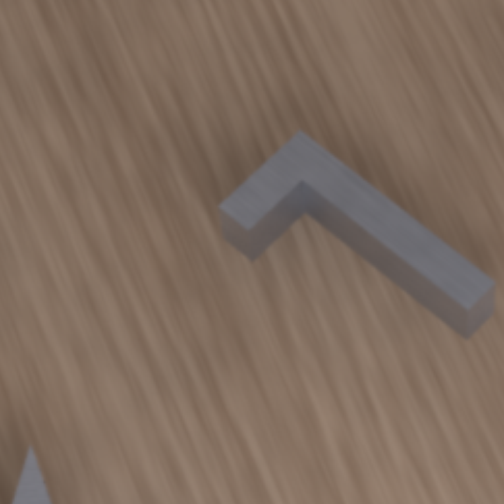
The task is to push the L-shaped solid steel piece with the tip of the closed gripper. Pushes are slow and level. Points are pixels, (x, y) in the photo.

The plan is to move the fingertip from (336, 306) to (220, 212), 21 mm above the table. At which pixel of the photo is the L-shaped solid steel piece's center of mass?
(355, 228)

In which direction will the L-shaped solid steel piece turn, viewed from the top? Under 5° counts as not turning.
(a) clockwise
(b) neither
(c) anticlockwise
a
